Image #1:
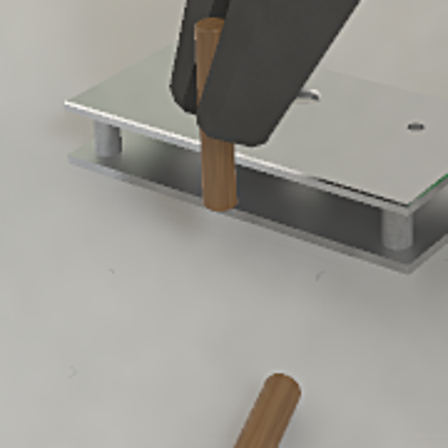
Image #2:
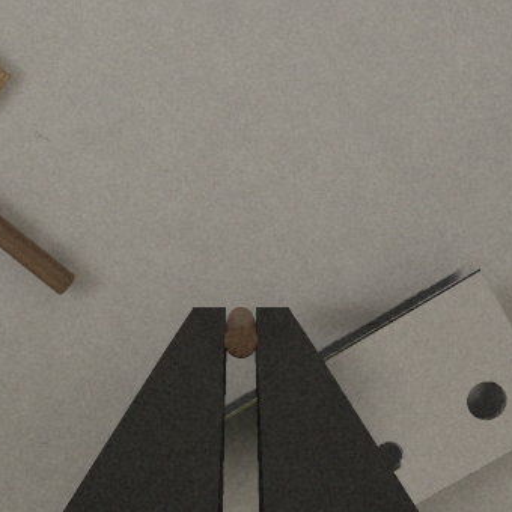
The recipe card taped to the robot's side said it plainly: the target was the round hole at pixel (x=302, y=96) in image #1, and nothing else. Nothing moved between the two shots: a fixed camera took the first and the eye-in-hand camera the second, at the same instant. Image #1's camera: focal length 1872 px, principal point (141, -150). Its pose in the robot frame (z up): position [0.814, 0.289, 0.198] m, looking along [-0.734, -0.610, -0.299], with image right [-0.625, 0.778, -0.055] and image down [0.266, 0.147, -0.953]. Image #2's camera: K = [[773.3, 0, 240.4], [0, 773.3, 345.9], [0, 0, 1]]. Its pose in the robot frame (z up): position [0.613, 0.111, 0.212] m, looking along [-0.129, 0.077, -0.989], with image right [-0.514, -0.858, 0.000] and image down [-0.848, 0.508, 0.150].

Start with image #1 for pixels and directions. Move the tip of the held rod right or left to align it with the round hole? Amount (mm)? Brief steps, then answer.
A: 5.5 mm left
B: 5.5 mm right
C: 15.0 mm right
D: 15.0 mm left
Tip at (220, 204), round hole at (302, 96)
Gap along the axis ≈ 0.2 mm
Pushed straight in, it lands at (220, 205)
Its miss has a component of 86.5 px left
Scale that way ≈ 5.77 px/mm
Offset = 86.5 / 5.77 = 15.0 mm
Final answer: C
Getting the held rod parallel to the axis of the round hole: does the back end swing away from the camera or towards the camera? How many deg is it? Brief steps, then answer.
If it were straight, the held rod would be seen about 62° from end-on
It's seen about 62° from end-on
Its back end leans 62 - 62 = 0°
Final answer: 0°
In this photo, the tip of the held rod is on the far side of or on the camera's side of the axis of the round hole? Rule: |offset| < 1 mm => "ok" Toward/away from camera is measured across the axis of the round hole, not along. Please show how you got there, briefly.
Image #1: tip at (220, 204), round hole at (302, 96)
Image #2: tip at (240, 320), round hole at (388, 457)
Let g be the gap along the axis, d the offset away from image #1's camera, and s the offset to the right in image #1
s ≈ -15.0 mm
In image #1 it looks -17.3 mm out along the axis: 0.91 g + 0.42 d + 0.01 s = -17.3
In image #2 it looks -39.6 mm out along the axis: 0.34 g + 0.78 d + 0.53 s = -39.6
Solving: g = -0.1 mm, d = -40.5 mm
Final answer: camera's side
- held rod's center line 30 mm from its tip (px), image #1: (212, 35)
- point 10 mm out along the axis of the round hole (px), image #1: (301, 46)
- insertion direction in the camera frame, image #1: [0.05, 0.95, 0.30]
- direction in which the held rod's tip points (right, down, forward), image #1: [0.05, 0.95, 0.30]
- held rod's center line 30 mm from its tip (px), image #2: (240, 340)
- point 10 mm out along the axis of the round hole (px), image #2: (397, 471)
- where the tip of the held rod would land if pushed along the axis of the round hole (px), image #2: (240, 320)
